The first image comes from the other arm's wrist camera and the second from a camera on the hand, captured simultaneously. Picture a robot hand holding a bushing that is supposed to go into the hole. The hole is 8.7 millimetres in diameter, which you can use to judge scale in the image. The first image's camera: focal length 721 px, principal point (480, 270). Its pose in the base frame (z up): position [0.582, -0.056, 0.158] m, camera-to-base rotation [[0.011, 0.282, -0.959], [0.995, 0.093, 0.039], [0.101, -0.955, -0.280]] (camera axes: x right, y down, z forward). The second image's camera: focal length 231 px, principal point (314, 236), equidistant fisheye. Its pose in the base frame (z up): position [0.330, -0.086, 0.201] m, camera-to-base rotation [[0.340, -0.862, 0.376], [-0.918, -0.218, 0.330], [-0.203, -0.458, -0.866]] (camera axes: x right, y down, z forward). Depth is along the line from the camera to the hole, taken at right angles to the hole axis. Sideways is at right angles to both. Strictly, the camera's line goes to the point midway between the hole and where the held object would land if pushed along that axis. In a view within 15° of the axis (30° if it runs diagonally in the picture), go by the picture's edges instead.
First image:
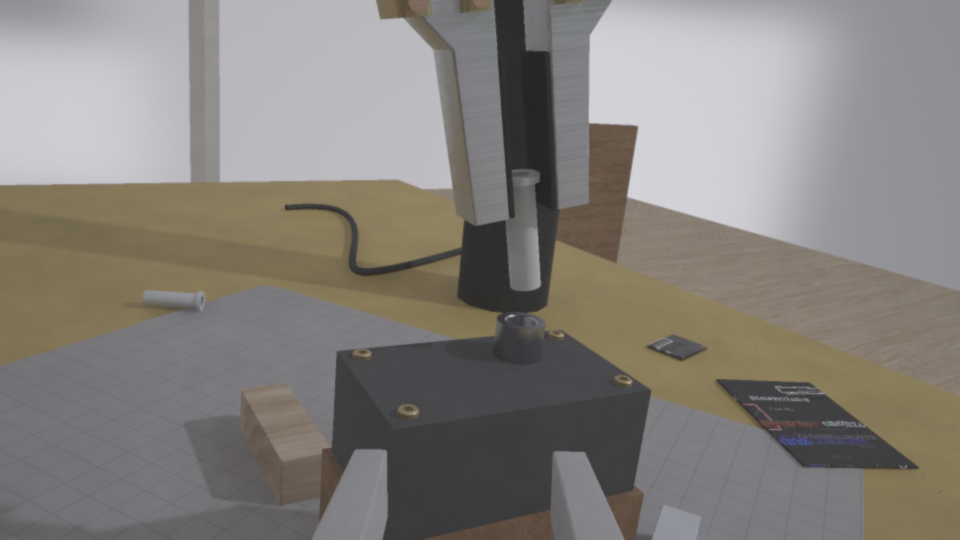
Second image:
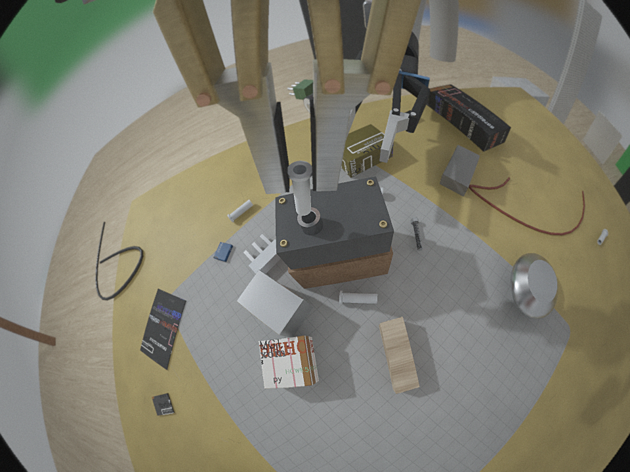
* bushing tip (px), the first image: (525, 285)
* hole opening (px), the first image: (521, 320)
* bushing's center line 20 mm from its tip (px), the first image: (521, 217)
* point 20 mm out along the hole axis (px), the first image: (529, 252)
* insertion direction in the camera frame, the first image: [-0.10, 0.95, 0.28]
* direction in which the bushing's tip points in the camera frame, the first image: [0.08, 0.94, 0.34]
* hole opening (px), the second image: (308, 216)
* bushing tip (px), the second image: (303, 209)
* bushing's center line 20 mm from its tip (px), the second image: (301, 186)
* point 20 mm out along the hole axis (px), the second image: (300, 196)
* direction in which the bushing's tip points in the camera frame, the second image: [0.01, 0.46, 0.89]
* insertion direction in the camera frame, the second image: [0.20, 0.46, 0.87]
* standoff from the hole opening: 10 mm
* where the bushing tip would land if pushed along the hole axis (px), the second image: (307, 218)
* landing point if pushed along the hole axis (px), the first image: (521, 319)
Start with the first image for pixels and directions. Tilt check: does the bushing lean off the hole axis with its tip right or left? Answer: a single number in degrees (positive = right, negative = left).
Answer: 10
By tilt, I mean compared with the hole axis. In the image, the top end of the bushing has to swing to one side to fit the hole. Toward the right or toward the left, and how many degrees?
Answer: Toward the right, 10°
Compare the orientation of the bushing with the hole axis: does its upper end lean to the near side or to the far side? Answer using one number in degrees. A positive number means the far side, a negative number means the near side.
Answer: -5
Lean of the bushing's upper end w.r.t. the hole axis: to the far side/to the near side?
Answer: near side
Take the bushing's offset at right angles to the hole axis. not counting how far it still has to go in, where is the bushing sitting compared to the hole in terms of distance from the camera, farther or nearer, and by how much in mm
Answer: farther, 1 mm
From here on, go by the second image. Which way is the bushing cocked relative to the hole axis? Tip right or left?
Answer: left
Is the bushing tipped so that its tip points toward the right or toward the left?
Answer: Its tip points toward the left.
